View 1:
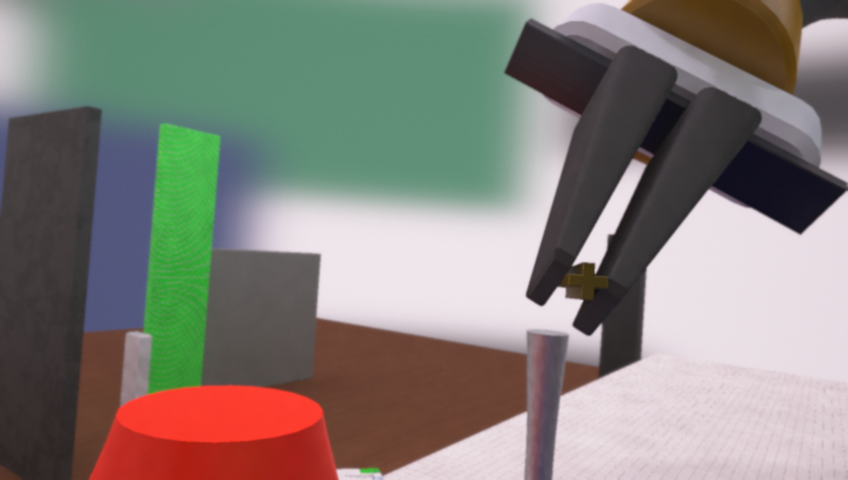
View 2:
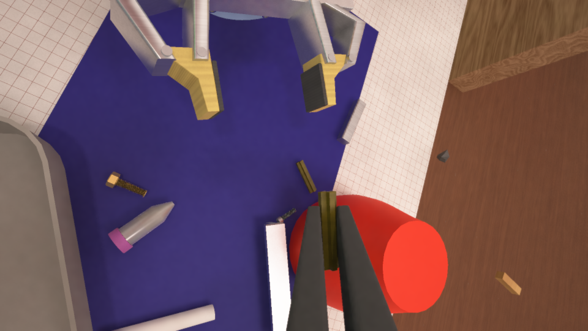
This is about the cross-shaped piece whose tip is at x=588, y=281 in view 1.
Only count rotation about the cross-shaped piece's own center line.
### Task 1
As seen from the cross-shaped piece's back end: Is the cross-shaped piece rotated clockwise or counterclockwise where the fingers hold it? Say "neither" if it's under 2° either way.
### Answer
Clockwise
